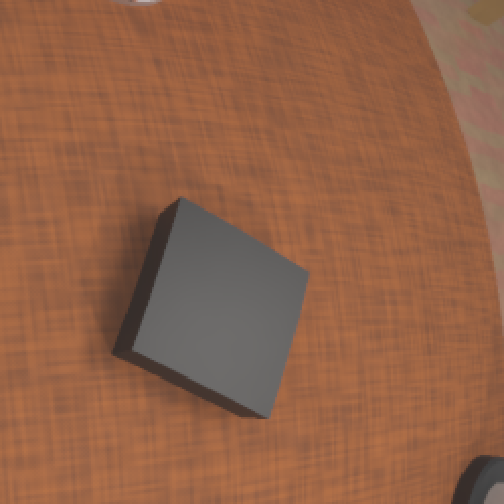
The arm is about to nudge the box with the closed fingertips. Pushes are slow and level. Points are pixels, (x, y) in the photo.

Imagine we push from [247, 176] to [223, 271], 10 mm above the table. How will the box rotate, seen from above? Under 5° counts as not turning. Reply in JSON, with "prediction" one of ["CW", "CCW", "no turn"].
{"prediction": "no turn"}
